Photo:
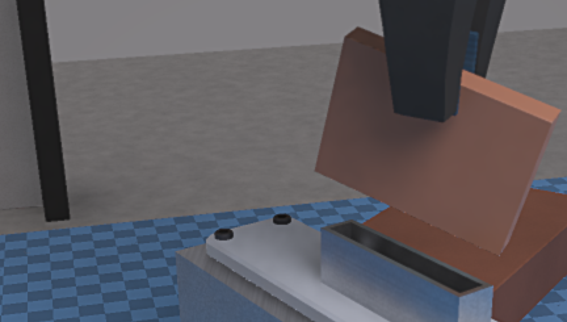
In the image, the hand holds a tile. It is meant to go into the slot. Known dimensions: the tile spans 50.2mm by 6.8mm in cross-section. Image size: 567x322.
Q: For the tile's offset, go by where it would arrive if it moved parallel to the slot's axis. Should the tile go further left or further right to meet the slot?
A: left

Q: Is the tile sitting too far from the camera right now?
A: Yes

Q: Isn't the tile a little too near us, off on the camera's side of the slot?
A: No

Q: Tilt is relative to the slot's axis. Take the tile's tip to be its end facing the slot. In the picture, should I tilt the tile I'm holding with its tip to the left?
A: No

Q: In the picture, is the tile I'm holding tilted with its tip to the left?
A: Yes

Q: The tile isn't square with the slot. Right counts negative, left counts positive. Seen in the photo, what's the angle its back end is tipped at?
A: -13°

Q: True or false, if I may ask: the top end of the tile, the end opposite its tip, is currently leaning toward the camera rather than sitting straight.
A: True

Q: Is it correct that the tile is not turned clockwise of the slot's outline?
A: Yes
